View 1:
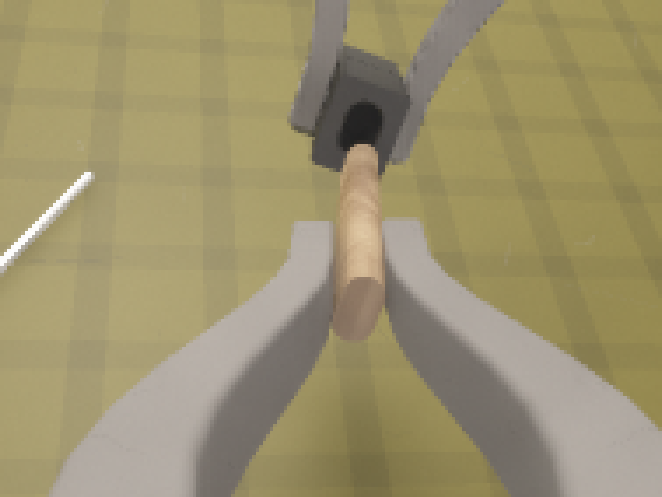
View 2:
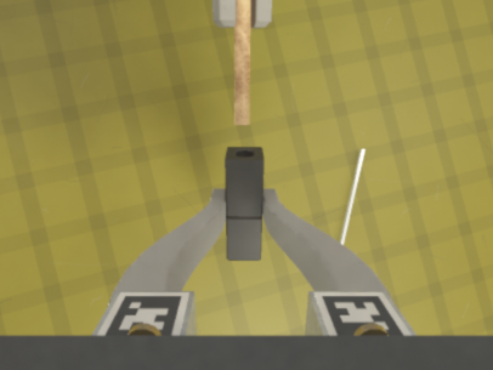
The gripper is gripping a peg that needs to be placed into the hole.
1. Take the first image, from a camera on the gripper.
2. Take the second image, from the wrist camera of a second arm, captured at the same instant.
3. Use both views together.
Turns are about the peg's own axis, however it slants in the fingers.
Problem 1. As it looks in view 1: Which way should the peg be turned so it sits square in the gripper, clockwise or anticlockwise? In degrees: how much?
20° anticlockwise
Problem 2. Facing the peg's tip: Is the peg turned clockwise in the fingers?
No
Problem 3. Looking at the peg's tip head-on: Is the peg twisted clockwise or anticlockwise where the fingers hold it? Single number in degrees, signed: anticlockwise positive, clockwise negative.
+20
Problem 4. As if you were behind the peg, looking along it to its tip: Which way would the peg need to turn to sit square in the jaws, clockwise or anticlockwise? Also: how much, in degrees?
20° anticlockwise
